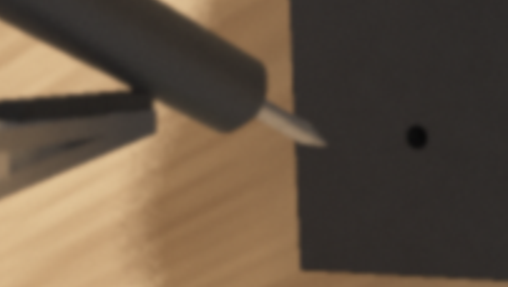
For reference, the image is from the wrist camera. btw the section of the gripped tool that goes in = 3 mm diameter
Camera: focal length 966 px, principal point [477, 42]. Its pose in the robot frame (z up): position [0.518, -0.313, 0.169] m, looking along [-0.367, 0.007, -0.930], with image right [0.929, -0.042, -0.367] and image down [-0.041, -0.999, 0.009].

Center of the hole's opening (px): [416, 137]
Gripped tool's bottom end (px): [325, 145]
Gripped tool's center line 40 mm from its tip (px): [106, 21]
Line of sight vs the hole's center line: 26°
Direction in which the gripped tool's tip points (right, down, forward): [0.55, 0.44, 0.71]
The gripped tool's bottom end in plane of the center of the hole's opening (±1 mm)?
No
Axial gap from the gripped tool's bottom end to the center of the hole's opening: 26 mm
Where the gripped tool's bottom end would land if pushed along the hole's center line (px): [402, 129]
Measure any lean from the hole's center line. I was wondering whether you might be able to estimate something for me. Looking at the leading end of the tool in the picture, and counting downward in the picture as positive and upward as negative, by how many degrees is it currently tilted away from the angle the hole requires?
+30°
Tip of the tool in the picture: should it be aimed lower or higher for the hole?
higher
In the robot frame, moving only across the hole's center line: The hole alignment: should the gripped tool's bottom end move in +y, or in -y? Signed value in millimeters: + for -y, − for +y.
1
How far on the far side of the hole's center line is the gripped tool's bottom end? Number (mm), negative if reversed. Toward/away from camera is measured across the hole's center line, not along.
2
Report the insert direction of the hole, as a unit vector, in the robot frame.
[0.00, 0.00, -1.00]
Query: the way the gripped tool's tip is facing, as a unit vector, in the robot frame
[0.23, -0.46, -0.86]
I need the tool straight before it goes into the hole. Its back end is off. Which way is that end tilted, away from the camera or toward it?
Away from the camera.
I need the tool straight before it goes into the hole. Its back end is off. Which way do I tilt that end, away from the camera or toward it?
Toward the camera.
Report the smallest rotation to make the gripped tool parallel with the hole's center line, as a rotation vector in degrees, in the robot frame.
[28, 14, 0]
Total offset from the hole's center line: 3 mm
